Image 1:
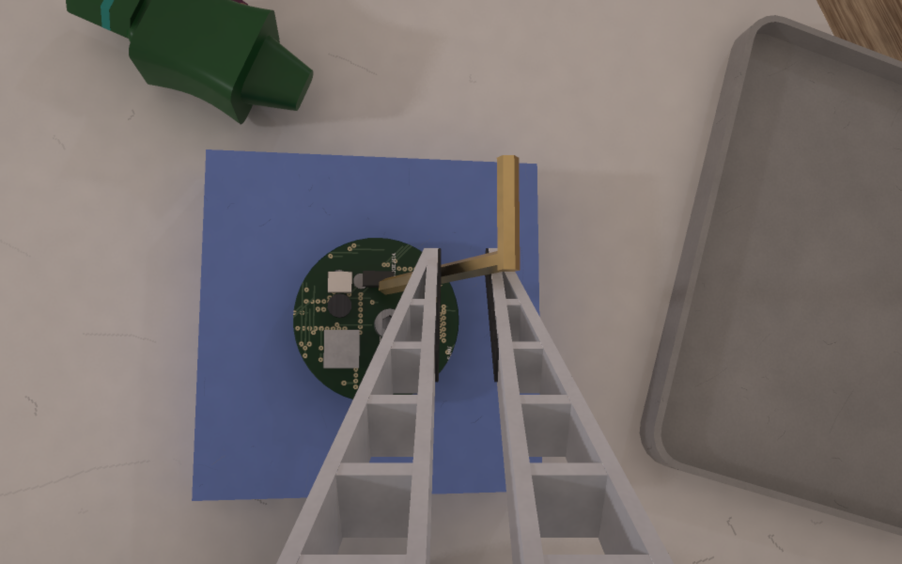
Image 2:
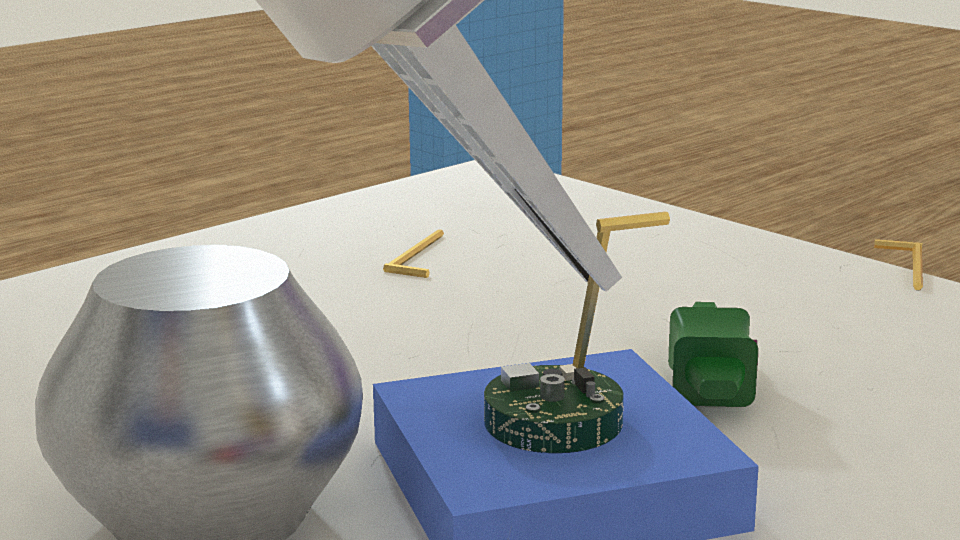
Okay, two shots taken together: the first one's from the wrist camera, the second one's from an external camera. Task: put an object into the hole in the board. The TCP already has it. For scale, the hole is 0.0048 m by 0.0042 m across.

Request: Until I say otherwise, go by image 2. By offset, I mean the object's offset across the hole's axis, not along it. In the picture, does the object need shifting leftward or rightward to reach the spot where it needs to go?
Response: It needs shifting leftward.
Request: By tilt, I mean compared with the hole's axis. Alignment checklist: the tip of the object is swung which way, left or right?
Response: left
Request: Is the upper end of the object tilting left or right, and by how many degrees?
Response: Right, 7 degrees
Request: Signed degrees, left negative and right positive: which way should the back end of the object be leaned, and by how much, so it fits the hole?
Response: -7°
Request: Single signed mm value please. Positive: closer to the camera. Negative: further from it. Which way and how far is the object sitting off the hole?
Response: -5
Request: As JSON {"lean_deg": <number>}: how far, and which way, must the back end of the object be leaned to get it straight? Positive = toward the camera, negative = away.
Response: {"lean_deg": -20}
